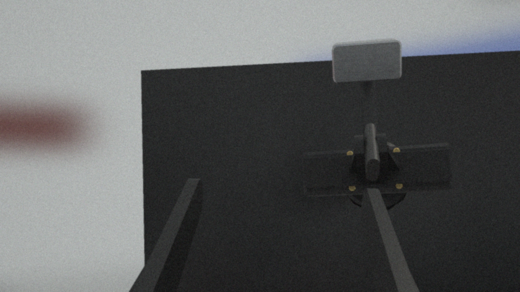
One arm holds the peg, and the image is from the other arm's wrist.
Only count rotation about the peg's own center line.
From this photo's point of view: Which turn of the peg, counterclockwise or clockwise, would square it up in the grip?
counterclockwise
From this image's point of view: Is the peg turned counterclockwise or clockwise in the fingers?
clockwise
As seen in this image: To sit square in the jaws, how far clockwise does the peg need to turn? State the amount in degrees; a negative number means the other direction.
-10
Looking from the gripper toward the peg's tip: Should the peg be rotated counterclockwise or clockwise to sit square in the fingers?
clockwise
